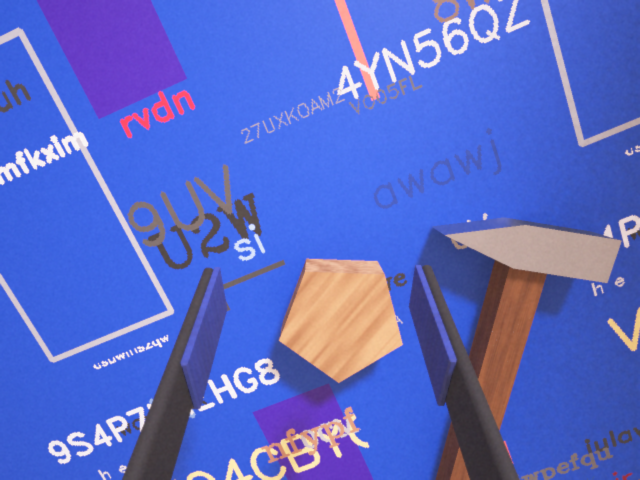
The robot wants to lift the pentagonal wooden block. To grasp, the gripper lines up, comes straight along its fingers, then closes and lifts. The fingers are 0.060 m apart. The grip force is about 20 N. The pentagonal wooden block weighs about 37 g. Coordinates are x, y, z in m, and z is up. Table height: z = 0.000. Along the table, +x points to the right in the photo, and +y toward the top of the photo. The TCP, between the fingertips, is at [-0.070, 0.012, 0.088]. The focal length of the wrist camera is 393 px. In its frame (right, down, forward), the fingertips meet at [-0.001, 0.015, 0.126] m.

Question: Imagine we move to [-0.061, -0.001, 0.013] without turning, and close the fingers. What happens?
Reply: It's held firmly, and lifts cleanly.

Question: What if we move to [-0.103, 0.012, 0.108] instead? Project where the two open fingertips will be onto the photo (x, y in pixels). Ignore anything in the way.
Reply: [85, 313] and [307, 311]

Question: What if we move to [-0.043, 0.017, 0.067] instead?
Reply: [309, 255] and [472, 253]

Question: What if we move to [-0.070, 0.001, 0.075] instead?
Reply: [234, 304] and [401, 302]

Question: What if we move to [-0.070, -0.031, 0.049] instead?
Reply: [249, 349] and [385, 347]

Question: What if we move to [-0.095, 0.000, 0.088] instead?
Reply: [149, 322] and [333, 319]

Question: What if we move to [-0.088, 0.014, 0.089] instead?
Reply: [165, 282] and [355, 280]

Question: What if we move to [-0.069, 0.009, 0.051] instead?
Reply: [248, 264] and [392, 262]

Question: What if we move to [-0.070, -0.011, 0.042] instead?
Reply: [250, 301] and [384, 299]
